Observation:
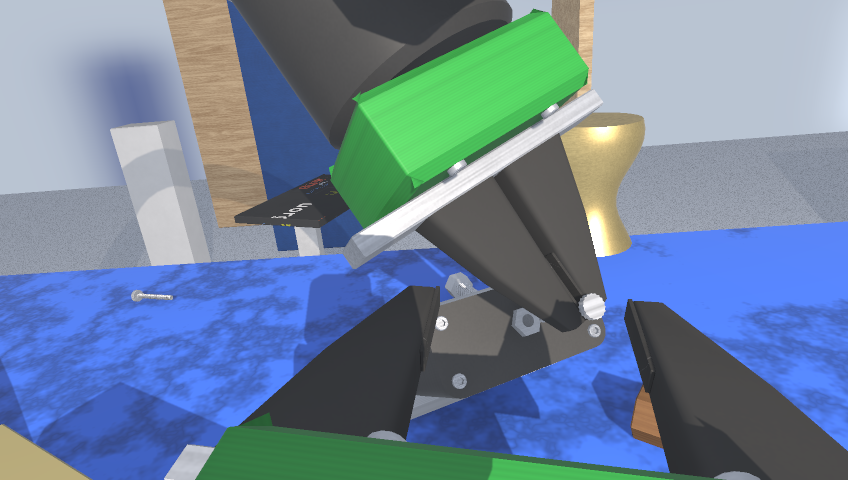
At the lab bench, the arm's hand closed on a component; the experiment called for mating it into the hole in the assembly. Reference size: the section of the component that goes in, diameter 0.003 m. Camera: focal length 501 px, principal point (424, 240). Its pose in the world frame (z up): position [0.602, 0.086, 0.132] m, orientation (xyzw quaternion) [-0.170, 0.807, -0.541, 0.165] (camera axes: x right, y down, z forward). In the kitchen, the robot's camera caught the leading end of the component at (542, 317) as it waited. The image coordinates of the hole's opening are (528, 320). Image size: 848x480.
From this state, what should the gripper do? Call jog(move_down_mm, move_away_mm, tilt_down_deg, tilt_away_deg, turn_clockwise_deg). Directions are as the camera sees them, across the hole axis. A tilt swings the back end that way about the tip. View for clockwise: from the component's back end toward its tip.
jog(-0.2, -0.5, 0, 0, 0)

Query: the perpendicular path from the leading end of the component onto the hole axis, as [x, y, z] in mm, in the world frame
[0.4, 0.3, 0.2]

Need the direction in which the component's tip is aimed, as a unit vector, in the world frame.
[0.66, -0.51, -0.55]

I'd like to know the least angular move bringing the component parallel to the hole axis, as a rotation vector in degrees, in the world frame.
[0, 0, 0]
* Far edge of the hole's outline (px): (533, 319)
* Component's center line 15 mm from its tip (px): (569, 311)
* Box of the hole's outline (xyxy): [522, 314, 533, 327]
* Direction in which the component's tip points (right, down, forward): [-0.31, 0.26, 0.91]
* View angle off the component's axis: 32°
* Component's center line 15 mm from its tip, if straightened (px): (569, 311)
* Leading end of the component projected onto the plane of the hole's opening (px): (529, 320)
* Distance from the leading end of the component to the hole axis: 1 mm
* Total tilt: 0°
